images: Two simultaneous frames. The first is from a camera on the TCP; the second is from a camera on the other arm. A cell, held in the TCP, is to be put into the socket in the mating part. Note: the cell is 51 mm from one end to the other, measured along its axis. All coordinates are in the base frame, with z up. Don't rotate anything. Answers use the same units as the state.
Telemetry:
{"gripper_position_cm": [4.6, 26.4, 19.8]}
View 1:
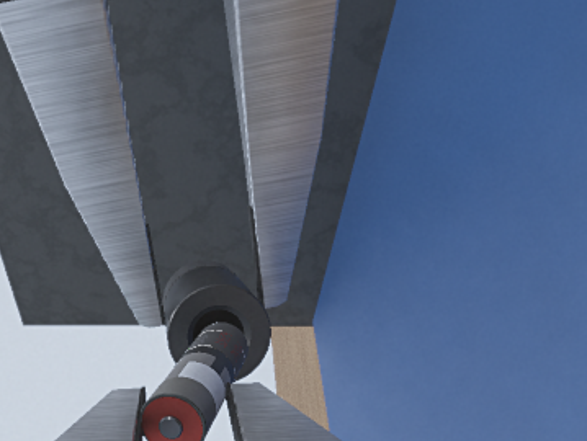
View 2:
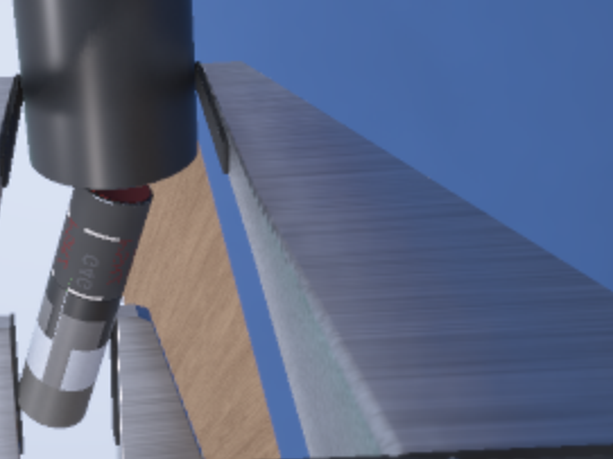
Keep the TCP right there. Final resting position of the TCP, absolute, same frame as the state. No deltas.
[4.6, 26.4, 19.8]
